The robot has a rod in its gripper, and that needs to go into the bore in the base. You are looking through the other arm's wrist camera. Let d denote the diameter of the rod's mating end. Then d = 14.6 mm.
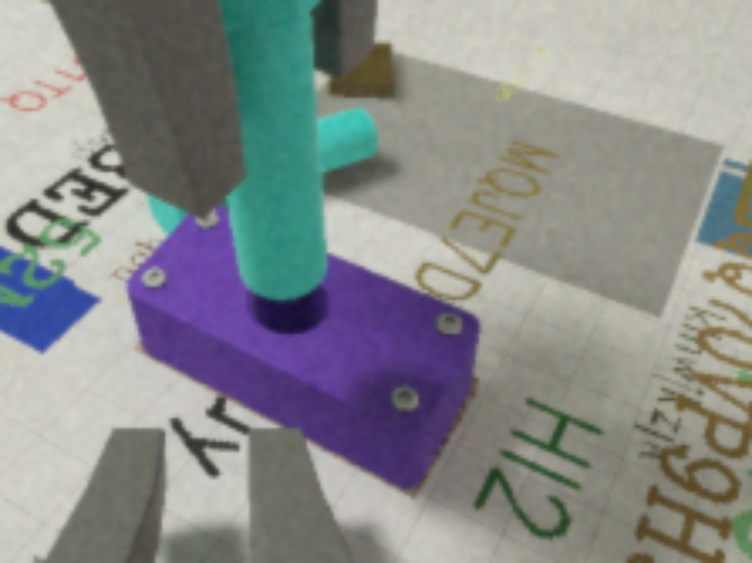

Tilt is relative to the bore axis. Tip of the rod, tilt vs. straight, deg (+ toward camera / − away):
-2°
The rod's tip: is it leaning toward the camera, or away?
away
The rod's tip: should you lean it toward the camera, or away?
toward
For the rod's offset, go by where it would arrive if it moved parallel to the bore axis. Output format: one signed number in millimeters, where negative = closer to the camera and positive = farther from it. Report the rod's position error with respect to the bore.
-19
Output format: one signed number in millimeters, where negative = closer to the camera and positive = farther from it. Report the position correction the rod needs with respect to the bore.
19
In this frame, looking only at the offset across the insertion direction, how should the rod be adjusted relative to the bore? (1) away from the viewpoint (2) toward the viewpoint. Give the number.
1
